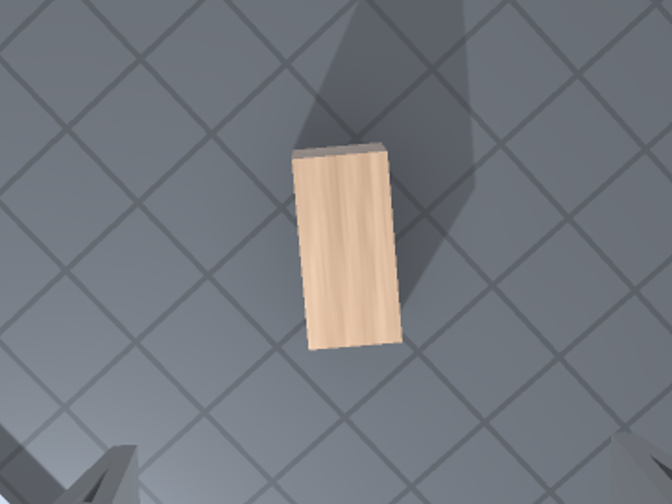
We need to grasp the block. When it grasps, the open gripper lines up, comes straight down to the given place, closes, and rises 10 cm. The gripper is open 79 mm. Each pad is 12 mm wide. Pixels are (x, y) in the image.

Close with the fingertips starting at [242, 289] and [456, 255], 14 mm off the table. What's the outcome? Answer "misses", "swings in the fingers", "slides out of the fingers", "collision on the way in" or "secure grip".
secure grip
